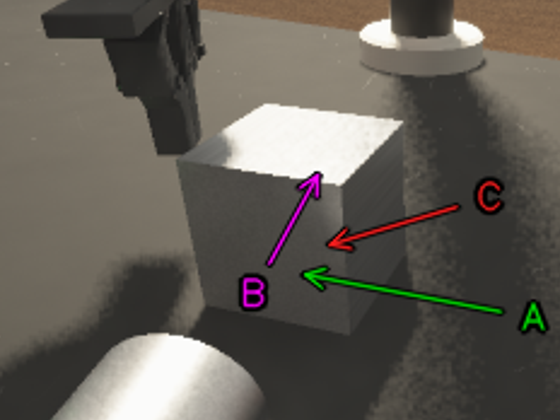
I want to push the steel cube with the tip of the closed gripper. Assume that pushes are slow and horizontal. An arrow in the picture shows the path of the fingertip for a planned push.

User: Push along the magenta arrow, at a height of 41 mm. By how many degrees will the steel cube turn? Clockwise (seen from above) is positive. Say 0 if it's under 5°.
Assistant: -26
